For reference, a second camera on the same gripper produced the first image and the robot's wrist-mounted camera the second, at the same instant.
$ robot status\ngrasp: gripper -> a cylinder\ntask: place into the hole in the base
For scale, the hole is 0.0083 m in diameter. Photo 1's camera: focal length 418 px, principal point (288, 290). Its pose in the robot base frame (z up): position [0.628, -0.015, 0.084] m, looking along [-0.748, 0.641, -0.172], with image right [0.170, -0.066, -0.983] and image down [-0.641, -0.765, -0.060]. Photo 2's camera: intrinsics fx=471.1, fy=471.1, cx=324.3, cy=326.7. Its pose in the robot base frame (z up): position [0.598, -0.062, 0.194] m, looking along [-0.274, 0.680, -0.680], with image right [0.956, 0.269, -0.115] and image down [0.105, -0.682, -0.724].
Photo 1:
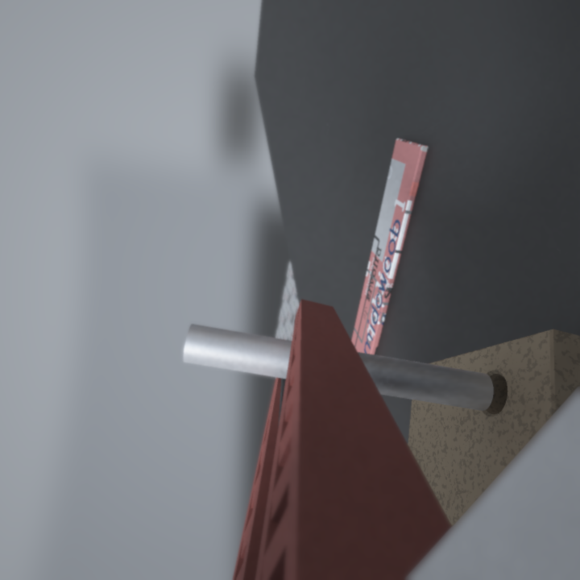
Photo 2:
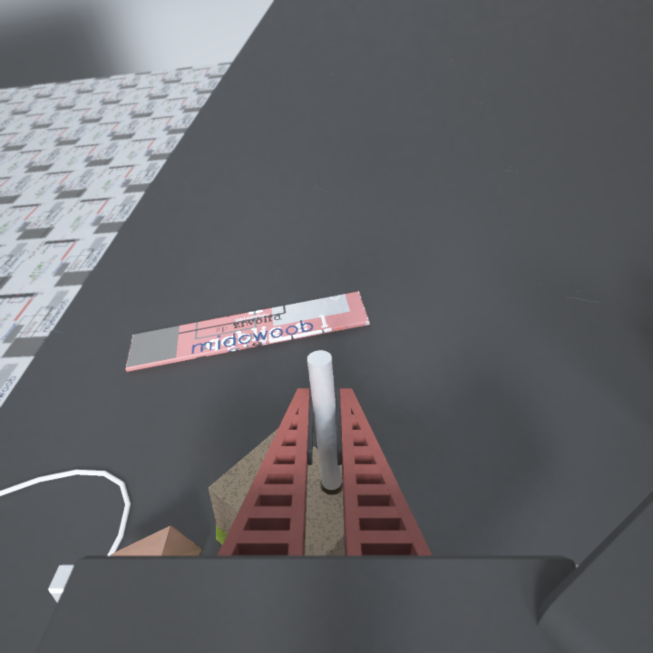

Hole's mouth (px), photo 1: (492, 393)
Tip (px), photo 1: (482, 391)
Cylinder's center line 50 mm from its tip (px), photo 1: (240, 351)
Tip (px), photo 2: (331, 481)
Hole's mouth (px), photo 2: (332, 484)
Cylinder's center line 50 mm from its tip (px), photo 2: (321, 382)
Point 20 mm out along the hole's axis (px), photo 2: (332, 449)
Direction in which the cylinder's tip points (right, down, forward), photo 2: [0.07, 0.82, 0.57]
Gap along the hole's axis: 2.1 mm
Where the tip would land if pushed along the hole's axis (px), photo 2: (331, 484)
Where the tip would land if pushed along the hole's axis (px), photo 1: (491, 393)

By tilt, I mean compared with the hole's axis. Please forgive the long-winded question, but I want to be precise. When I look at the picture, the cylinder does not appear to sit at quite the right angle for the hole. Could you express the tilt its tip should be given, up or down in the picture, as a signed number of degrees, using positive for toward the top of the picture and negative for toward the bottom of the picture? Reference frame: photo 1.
-3°

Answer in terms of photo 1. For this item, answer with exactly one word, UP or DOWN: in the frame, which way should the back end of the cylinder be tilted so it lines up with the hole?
UP

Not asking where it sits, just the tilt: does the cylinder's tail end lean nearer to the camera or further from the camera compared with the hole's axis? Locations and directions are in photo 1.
Further

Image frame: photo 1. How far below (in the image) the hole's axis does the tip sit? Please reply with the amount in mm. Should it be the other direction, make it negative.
+0.2
